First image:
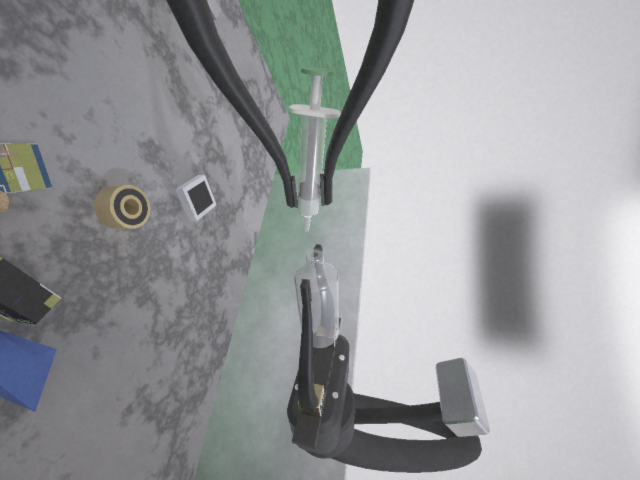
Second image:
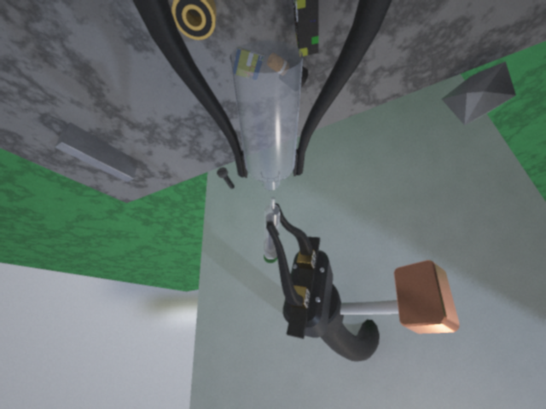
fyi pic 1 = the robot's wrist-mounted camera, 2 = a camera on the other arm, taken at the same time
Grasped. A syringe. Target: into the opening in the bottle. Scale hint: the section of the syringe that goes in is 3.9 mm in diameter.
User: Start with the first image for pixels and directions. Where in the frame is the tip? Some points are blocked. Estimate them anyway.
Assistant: (306, 229)

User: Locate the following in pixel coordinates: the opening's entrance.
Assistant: (314, 254)

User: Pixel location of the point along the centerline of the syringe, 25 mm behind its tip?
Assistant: (309, 189)

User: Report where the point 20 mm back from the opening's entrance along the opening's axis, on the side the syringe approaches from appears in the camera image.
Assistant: (312, 227)

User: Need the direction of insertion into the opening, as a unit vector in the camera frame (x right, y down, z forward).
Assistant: [0.04, 0.80, 0.60]

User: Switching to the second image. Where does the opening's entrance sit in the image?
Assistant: (270, 184)

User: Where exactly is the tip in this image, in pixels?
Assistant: (273, 198)

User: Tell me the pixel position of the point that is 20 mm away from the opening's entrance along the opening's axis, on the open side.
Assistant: (271, 202)

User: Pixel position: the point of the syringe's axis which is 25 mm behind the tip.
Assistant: (272, 220)

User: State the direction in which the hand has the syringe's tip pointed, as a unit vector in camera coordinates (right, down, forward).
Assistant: [0.03, -0.69, -0.72]

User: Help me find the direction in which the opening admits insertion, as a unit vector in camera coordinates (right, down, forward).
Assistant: [-0.02, -0.59, -0.80]

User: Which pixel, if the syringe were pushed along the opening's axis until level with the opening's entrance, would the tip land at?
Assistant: (272, 180)

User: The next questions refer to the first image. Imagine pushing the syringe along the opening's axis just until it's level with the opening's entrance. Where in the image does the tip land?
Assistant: (308, 255)

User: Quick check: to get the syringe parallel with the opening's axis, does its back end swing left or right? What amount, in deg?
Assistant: 8 degrees left

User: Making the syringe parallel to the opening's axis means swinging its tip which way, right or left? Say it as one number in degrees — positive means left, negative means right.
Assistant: -8

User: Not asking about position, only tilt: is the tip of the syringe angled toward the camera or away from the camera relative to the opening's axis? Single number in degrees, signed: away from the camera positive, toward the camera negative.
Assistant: -1
